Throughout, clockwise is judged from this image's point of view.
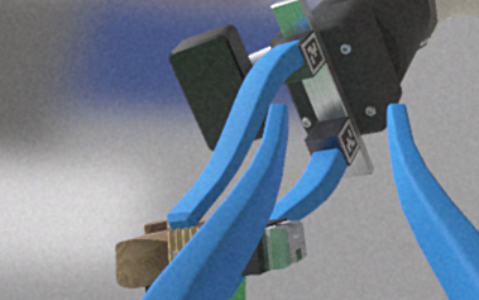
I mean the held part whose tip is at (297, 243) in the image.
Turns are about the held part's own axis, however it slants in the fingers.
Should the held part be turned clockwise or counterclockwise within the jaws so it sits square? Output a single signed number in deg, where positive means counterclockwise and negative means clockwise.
29
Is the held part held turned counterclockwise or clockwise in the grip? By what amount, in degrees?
clockwise, 29°
